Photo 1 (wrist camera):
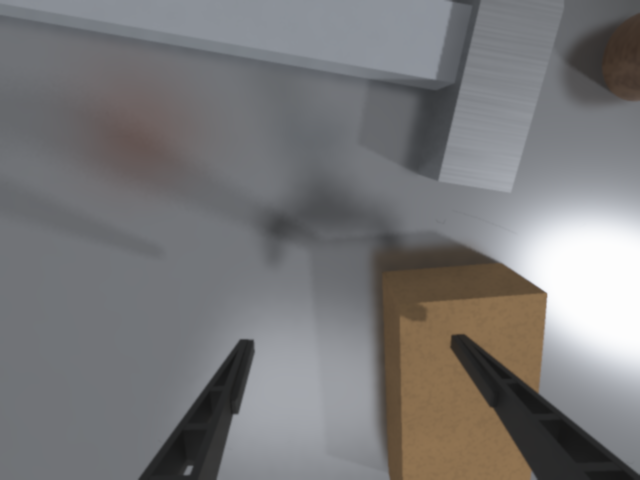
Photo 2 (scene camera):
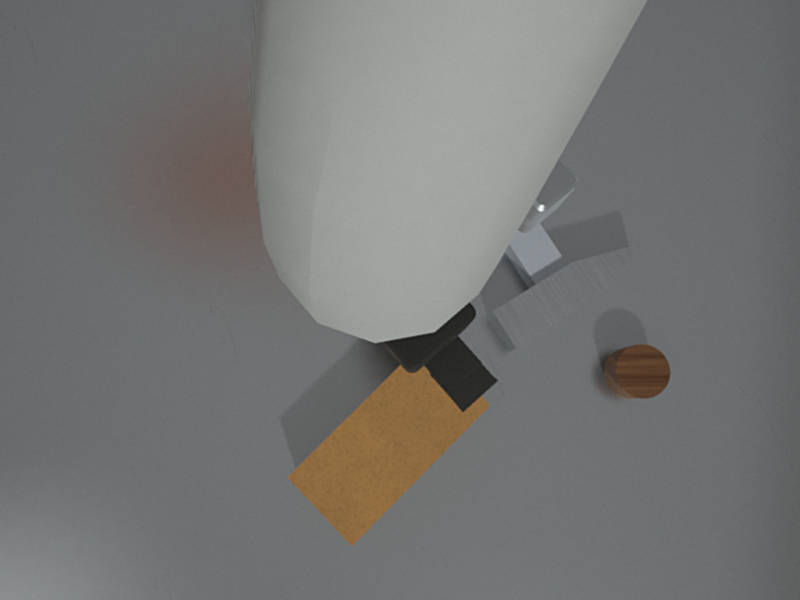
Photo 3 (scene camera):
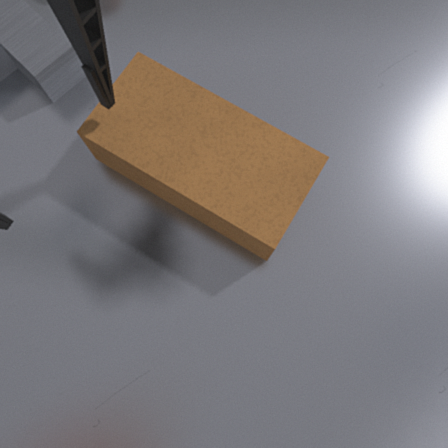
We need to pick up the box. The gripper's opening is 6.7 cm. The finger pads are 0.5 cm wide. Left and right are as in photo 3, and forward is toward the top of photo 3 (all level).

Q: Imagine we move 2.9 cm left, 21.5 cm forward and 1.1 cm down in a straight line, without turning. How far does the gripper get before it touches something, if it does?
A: All the way
